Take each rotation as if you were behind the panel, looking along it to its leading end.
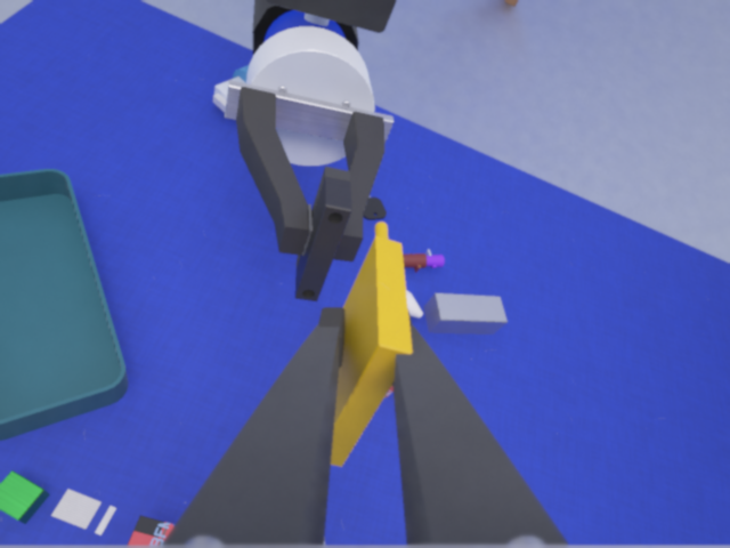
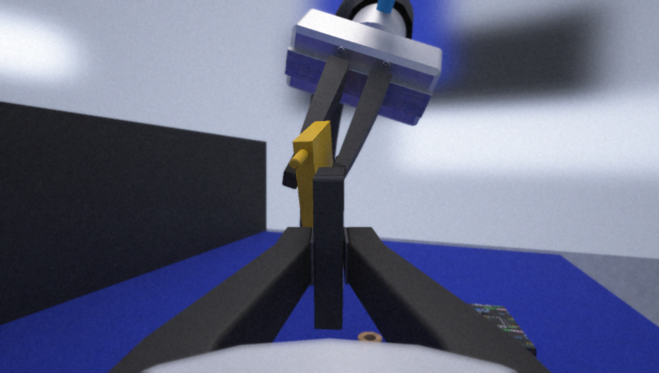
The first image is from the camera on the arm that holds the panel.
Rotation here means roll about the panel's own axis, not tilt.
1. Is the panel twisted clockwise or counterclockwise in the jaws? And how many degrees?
Clockwise, 20°
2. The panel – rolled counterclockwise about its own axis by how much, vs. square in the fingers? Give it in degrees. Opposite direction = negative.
-20
